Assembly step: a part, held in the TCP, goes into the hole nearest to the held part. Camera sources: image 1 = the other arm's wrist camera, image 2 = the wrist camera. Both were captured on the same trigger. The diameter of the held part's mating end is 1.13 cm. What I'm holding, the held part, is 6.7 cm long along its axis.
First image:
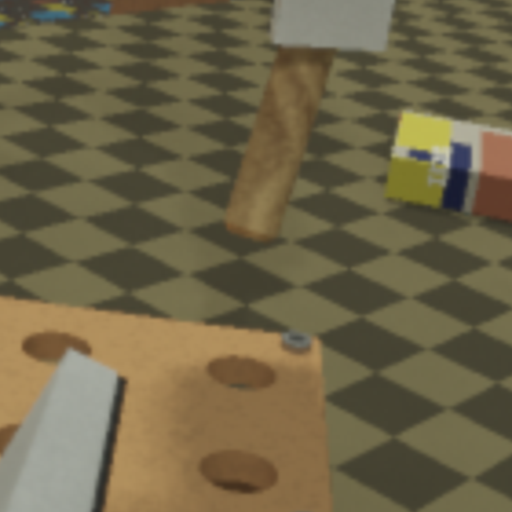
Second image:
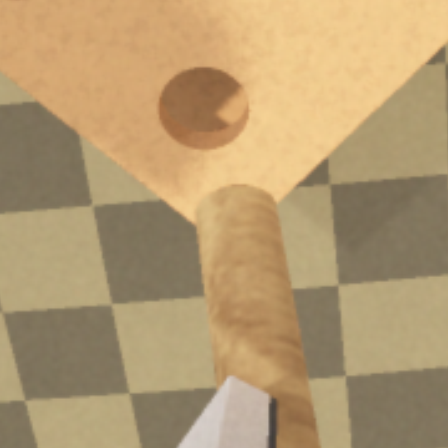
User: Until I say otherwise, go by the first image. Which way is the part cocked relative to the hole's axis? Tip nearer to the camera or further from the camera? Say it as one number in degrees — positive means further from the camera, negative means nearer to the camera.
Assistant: -20
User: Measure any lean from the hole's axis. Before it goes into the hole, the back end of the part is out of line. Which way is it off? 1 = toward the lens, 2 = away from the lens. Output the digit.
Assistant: 2
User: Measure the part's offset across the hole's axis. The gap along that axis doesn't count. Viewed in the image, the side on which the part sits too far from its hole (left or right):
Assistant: Left
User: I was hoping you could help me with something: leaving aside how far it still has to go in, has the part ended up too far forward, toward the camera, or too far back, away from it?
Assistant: back
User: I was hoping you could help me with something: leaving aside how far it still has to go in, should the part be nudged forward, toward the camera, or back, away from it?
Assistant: forward
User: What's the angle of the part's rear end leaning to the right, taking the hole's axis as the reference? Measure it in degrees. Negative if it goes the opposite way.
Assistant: 9
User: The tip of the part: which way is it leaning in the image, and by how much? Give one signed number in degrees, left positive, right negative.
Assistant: 9°
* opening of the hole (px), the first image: (241, 372)
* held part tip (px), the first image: (248, 236)
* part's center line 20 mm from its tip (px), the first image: (278, 141)
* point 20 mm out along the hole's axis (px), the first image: (255, 284)
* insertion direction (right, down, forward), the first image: [-0.15, 0.93, 0.34]
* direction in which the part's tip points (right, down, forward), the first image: [-0.30, 0.95, 0.00]
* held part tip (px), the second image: (234, 203)
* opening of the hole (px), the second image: (203, 109)
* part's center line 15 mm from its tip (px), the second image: (248, 290)
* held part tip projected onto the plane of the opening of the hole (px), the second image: (237, 117)
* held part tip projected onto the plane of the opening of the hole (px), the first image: (230, 359)
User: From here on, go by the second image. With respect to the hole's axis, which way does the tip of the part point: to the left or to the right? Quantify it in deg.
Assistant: left, 9 degrees
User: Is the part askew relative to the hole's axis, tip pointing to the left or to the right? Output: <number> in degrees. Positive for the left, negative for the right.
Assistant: 9
